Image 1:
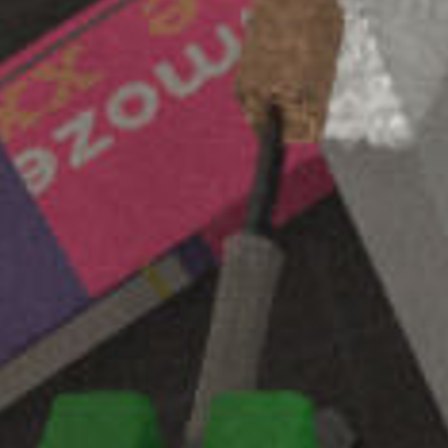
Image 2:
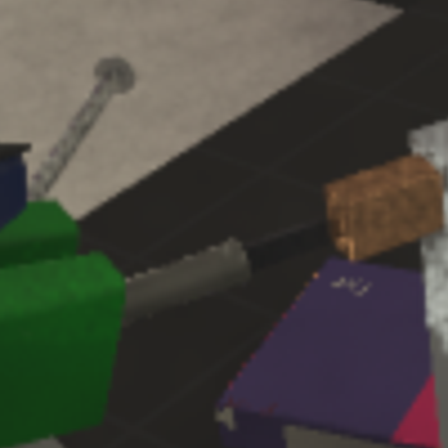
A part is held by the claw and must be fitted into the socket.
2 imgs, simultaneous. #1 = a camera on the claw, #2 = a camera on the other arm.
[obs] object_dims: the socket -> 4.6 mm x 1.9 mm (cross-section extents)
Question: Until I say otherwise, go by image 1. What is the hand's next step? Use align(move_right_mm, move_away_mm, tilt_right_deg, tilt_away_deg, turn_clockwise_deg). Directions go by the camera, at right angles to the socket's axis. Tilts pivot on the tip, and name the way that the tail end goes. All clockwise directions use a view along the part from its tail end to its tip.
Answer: align(-0.2, -0.1, 0, 0, 0)

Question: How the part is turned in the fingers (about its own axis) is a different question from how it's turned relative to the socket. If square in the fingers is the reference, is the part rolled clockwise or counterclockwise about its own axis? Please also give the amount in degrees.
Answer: Can't tell exactly from this view: somewhere between 9° clockwise and 32° counterclockwise. A closer look or another angle would help.

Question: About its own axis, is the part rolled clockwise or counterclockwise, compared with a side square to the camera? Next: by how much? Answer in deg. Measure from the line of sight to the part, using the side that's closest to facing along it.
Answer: Unclear from this view: somewhere between 12° counterclockwise and 53° counterclockwise. I'd look again from closer, or from another side.
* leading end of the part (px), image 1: (276, 135)
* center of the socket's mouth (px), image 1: (277, 118)
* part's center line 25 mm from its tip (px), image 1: (231, 362)
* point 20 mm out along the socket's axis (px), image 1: (241, 295)
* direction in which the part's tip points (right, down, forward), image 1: [0.10, -0.90, 0.42]
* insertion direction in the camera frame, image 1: [0.10, -0.90, 0.42]
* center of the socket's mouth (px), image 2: (337, 224)
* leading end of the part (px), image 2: (325, 230)
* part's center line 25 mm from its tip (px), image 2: (163, 288)
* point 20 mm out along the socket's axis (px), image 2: (209, 270)
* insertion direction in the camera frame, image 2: [0.88, -0.29, 0.38]
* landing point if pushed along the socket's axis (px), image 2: (338, 225)
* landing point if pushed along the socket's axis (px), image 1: (279, 119)
